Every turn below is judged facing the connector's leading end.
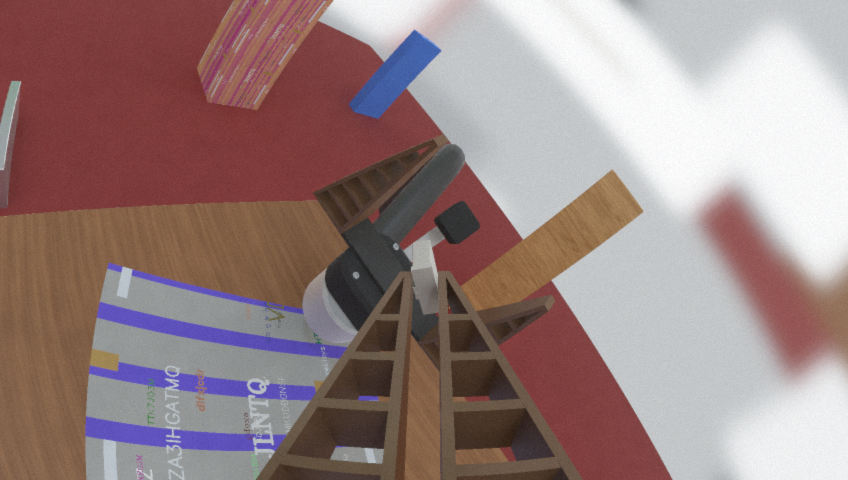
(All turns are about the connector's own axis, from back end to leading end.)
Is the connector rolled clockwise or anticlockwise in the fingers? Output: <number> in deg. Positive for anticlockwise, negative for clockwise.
-10
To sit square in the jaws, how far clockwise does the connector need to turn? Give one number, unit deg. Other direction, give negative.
-10
